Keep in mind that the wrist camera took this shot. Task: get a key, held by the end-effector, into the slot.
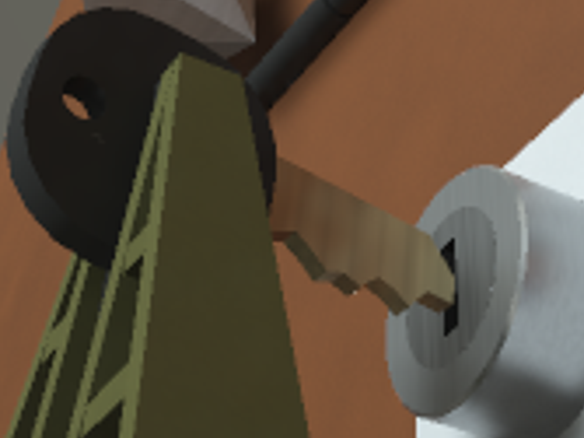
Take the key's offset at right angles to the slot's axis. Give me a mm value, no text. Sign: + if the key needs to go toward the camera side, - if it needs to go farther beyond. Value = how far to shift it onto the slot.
-2.2
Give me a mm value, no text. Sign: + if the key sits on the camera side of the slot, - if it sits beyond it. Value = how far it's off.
2.2
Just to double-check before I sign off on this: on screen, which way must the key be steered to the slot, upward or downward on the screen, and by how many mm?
Upward, 0.9 mm
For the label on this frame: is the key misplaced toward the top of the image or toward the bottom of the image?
Bottom
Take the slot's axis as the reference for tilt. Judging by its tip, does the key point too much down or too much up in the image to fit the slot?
down
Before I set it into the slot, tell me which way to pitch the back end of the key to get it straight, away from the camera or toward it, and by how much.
Away from the camera by 1.5°
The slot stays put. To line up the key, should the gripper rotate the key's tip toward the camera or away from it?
Rotate the tip 1.5° toward the camera.
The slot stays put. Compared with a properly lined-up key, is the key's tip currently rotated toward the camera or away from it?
The tip is rotated 1.5° away from the camera.
